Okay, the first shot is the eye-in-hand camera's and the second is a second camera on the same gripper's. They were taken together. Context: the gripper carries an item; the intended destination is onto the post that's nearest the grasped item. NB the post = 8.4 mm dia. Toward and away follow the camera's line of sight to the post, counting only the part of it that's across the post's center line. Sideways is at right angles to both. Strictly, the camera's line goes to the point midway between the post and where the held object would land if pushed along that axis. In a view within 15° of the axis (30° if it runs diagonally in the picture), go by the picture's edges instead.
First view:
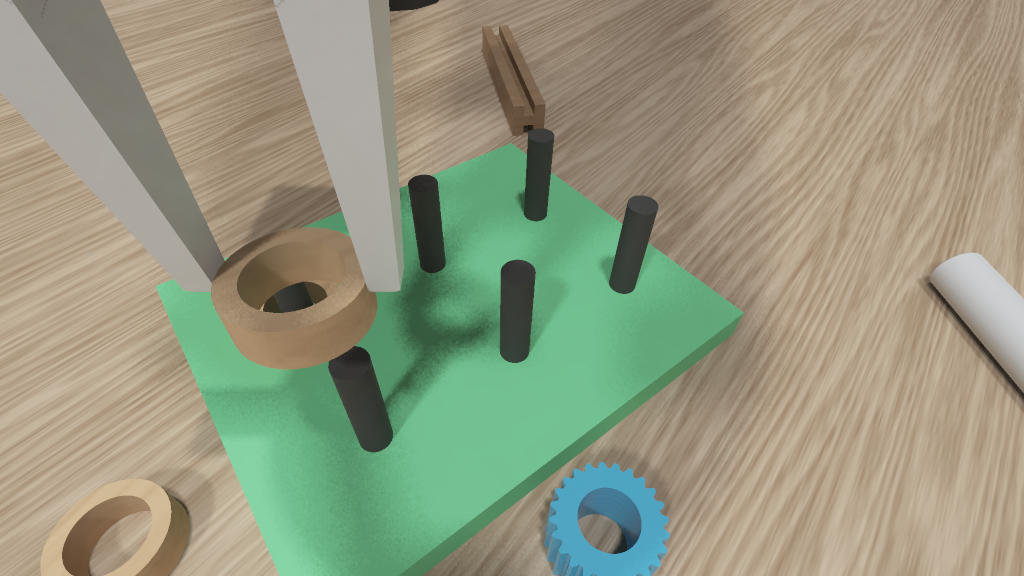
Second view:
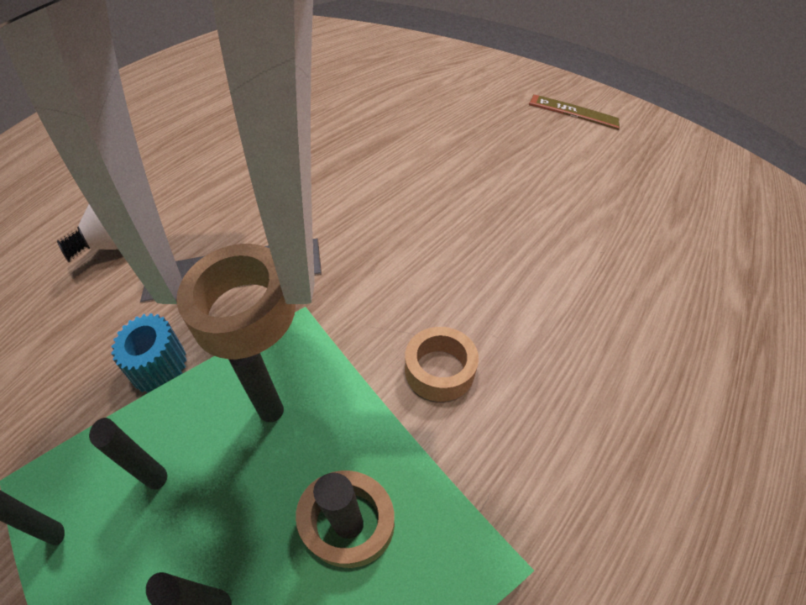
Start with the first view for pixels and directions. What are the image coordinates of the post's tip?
(349, 362)

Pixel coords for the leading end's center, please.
(306, 313)

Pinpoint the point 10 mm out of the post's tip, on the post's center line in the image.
(338, 332)

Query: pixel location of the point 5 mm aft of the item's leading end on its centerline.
(299, 294)

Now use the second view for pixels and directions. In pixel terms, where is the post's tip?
(242, 352)

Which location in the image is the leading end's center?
(242, 313)

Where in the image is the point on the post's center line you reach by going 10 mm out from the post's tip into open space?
(231, 328)

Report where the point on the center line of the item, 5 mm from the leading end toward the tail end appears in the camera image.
(236, 298)

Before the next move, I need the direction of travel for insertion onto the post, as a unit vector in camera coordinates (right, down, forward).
[-0.02, 0.66, 0.75]

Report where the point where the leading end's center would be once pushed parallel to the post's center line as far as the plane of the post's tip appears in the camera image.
(258, 352)

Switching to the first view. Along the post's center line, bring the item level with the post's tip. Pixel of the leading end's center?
(327, 363)

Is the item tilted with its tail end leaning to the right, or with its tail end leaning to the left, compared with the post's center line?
Right

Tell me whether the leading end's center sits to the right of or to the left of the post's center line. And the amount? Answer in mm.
3.9 mm left

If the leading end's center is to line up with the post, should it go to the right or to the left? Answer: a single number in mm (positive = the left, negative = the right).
-3.9
